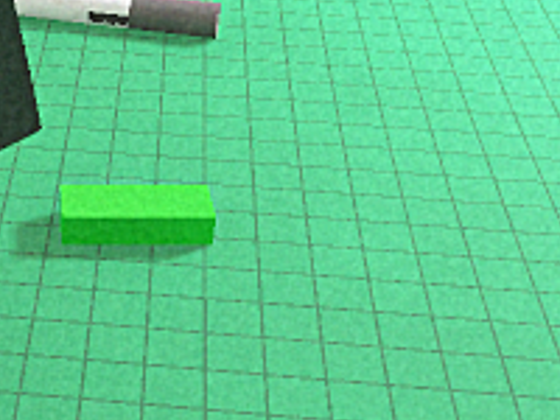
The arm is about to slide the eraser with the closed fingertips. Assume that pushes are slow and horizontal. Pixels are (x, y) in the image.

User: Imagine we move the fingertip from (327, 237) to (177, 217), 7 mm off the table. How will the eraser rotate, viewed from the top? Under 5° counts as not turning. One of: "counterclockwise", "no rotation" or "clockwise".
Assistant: no rotation
